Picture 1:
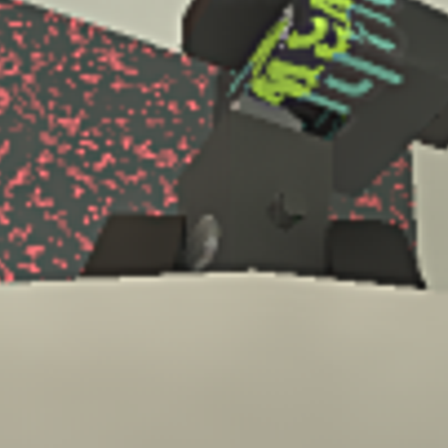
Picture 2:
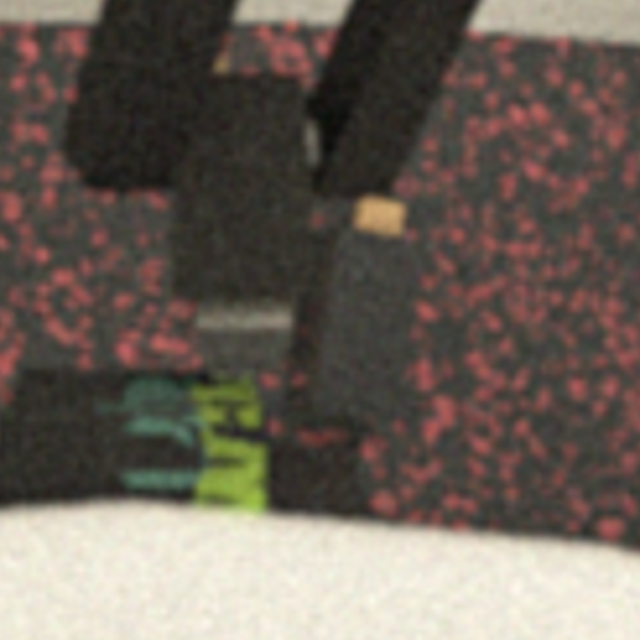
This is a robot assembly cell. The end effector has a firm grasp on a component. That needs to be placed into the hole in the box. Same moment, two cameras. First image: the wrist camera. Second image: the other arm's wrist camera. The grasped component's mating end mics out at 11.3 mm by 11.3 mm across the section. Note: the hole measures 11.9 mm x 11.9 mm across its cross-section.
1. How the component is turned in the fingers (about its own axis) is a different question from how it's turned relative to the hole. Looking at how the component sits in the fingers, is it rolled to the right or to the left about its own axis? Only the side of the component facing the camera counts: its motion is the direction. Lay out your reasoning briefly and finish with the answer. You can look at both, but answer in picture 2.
Across its tip, its midline runs from (207, 373) to (270, 372)
Square in the fingers, that would run from (211, 375) to (265, 370)
So it's rolled about 26° to the left
Answer: Left
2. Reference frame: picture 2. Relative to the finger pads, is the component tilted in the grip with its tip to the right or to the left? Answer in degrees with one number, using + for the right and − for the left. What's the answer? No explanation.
2
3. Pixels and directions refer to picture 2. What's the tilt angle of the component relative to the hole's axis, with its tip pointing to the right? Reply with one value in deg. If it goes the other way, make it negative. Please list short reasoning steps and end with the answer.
Tip at (239, 373)
30 mm back along its center line: (236, 125)
If it were straight, that would be at (244, 125)
The difference has a component of 8.2 px to the left
At about 8.37 px/mm, that's 8.2 / 8.37 = 1.0 mm
Its tail end leans asin(1.0 / 30) = 2° that way, so its tip points to the right
Answer: 2
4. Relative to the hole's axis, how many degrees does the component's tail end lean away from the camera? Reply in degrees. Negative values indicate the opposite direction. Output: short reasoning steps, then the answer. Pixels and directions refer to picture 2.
If it were straight, the component would be seen about 81° from end-on
It's seen about 83° from end-on
Its tail end leans 83 - 81 = 2° further from the camera, so its tip points nearer to the camera
Answer: 2
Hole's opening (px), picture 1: (300, 127)
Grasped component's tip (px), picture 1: (252, 115)
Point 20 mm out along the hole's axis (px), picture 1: (303, 224)
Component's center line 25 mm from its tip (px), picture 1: (253, 245)
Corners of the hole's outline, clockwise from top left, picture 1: (286, 92), (351, 117), (314, 159), (251, 137)
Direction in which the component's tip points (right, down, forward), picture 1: [0.02, -0.83, 0.55]
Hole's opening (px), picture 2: (166, 382)
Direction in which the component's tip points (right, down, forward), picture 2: [0.02, 0.98, 0.21]
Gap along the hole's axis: 1.3 mm
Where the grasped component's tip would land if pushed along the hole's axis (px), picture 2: (238, 383)
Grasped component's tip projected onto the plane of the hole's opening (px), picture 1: (252, 109)
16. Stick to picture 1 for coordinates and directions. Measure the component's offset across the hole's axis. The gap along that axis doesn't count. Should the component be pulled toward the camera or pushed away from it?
pushed
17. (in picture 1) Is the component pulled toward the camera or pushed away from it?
pulled
